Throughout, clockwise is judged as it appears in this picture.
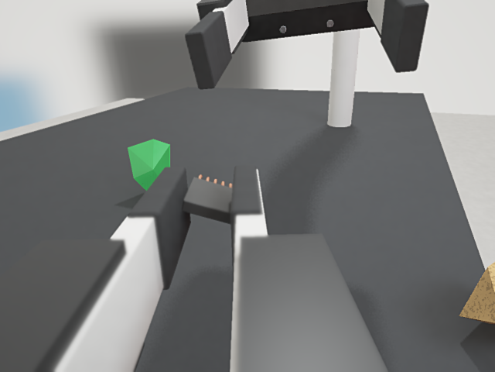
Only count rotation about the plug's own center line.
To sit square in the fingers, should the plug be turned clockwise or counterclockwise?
Counterclockwise
